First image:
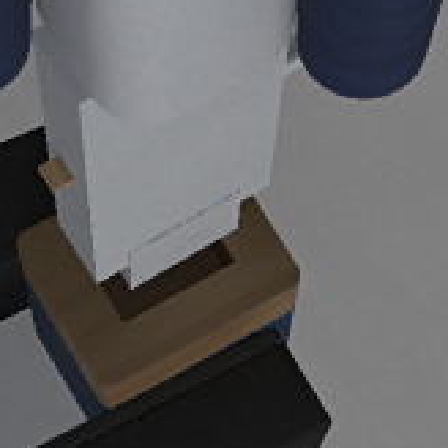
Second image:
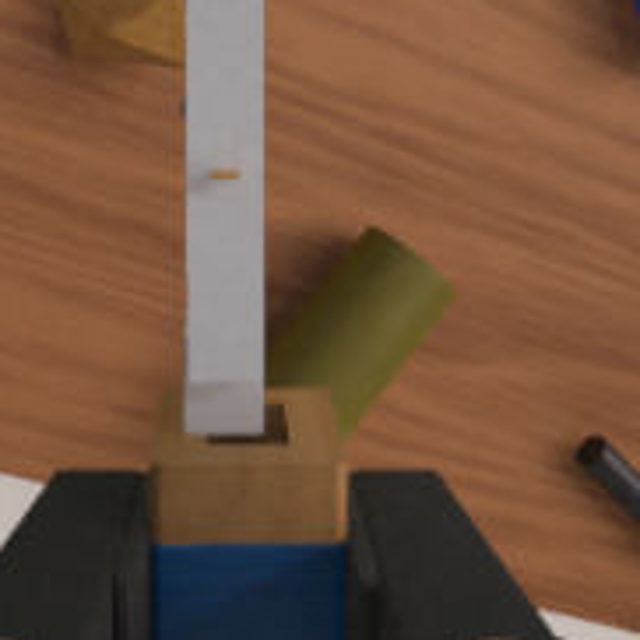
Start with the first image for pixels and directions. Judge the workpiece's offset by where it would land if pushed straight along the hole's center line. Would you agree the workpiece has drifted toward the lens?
No
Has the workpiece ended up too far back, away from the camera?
Yes
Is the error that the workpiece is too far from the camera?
Yes
